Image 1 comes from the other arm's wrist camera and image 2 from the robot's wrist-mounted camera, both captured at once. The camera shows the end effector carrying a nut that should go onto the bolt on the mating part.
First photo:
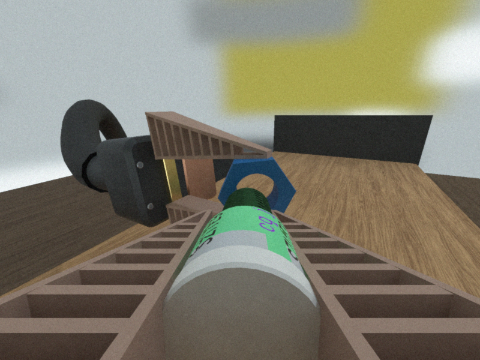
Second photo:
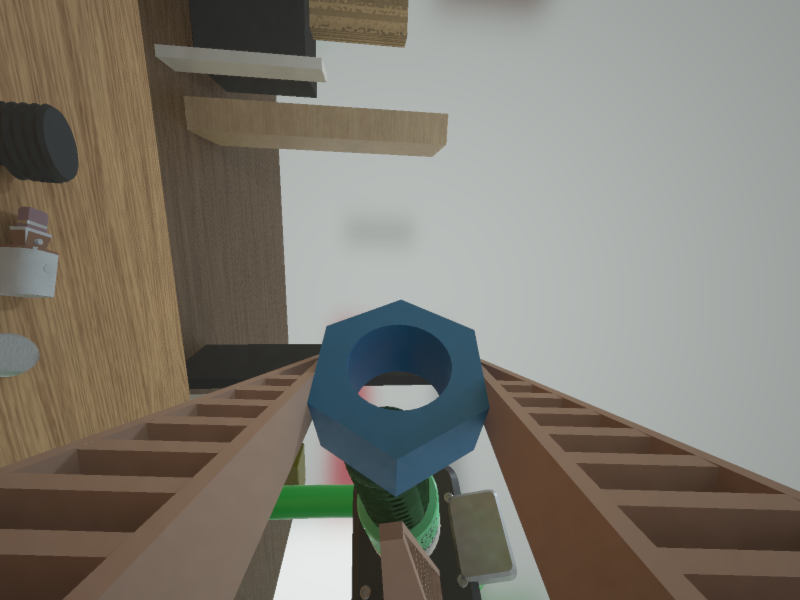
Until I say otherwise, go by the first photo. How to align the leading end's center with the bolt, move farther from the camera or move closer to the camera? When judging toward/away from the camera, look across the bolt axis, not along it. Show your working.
The first photo: leading end at (256, 194), bolt at (246, 208)
The second photo: leading end at (398, 408), bolt at (382, 442)
Let g be the gap along the axis, d the offset away from the first photo's camera, and s the offset to the right in the first photo
s ≈ 5.5 mm
In the first photo it looks 7.8 mm out along the axis: 0.31 g - 0.95 d + 0.08 s = 7.8
In the second photo it looks 7.0 mm out along the axis: 0.45 g + 0.22 d + 0.86 s = 7.0
Solving: g = 7.6 mm, d = -5.3 mm
Answer: Farther
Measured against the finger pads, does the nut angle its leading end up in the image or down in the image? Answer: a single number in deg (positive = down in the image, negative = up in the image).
0
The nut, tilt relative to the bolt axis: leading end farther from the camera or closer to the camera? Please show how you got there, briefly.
Leading end at (256, 194)
20 mm back along its center line: (254, 184)
If it were straight, that would be at (255, 187)
The difference has a component of 3.2 px closer to the camera
At about 1.49 px/mm, that's 3.2 / 1.49 = 2.1 mm
Its tail end leans asin(2.1 / 20) = 6° that way, so its leading end points farther from the camera
Answer: Farther
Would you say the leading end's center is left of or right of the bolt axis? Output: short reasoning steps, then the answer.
Leading end at (256, 194), bolt at (246, 208)
Gap along the axis ≈ 7.6 mm
Pushed straight on, it lands at (257, 198)
Its miss has a component of 10.4 px right
Scale that way ≈ 1.9 px/mm
Offset = 10.4 / 1.9 = 5.5 mm
Answer: Right
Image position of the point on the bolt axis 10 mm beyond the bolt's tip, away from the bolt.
(247, 203)
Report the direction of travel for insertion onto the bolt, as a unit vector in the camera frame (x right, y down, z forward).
[-0.05, 0.17, -0.98]
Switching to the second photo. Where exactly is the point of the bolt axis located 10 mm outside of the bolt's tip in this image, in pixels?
(377, 423)
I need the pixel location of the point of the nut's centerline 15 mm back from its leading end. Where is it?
(399, 376)
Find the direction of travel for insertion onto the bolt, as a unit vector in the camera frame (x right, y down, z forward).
[0.09, 0.75, 0.66]
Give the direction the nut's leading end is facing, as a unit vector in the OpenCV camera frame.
[-0.02, 0.74, 0.67]
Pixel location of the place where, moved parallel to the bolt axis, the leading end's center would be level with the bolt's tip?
(400, 422)
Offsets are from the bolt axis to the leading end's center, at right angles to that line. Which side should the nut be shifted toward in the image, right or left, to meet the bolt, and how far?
Left, 6.2 mm
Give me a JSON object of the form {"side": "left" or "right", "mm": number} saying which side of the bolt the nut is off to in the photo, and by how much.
{"side": "right", "mm": 6.2}
